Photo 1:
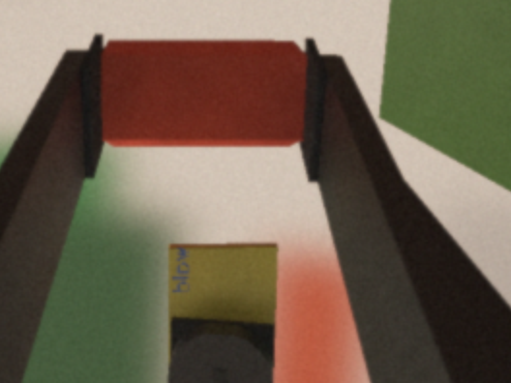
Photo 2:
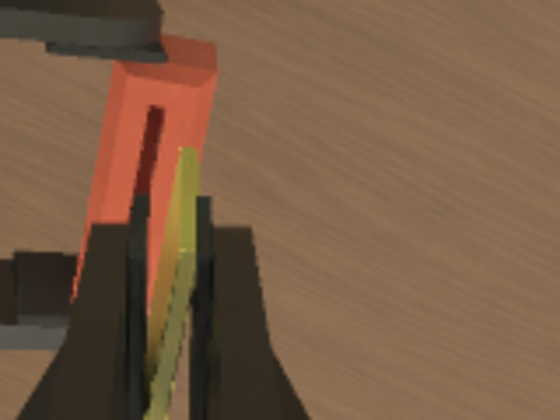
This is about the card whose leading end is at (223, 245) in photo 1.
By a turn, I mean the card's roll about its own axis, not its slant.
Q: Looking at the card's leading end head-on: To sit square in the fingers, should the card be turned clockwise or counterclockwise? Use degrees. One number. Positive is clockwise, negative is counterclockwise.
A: 9

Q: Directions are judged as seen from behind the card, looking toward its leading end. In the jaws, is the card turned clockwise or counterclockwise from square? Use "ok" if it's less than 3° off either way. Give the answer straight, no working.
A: clockwise
